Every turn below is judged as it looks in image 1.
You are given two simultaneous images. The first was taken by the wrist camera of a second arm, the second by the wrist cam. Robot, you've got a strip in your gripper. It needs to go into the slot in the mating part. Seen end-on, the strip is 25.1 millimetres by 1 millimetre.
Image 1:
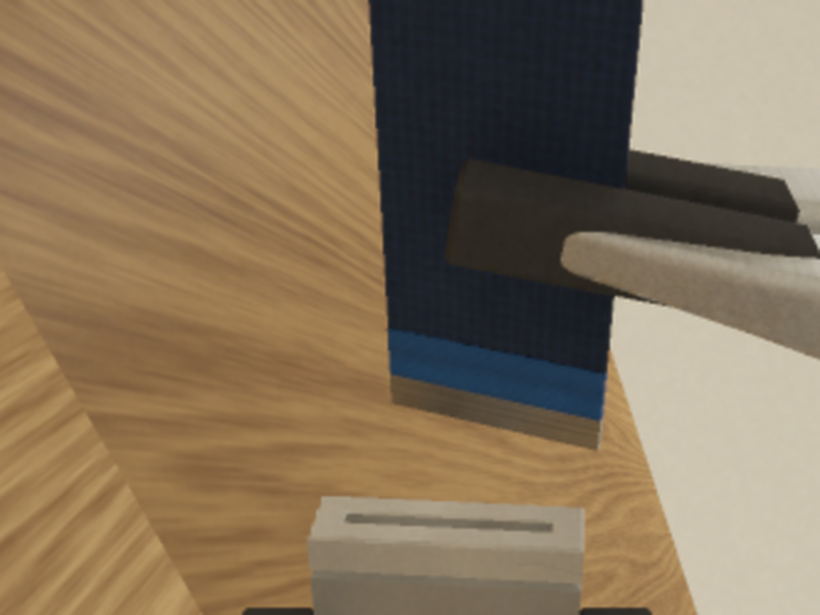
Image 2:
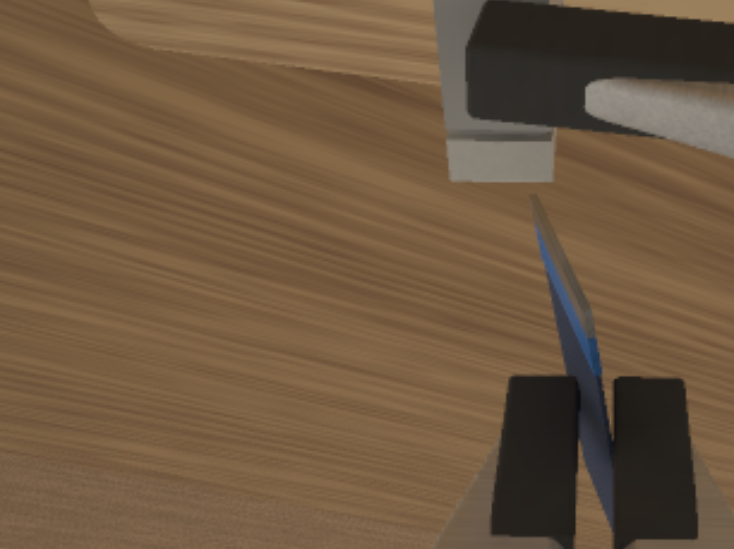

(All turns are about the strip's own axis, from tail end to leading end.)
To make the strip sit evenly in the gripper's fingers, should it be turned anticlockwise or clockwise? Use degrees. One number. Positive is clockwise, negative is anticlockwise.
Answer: -17
